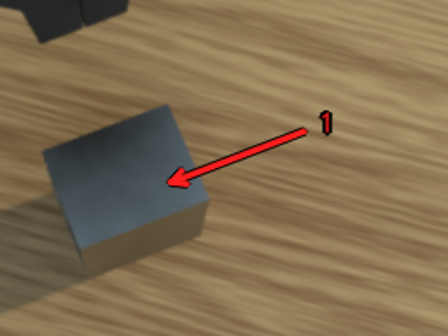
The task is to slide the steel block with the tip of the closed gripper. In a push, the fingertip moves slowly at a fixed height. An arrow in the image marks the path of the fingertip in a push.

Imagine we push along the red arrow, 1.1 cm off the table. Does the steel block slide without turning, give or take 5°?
Yes

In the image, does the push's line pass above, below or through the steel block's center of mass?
Through it

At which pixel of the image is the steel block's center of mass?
[126, 196]

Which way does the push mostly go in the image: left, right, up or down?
left

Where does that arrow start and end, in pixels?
From [303, 131] to [171, 182]
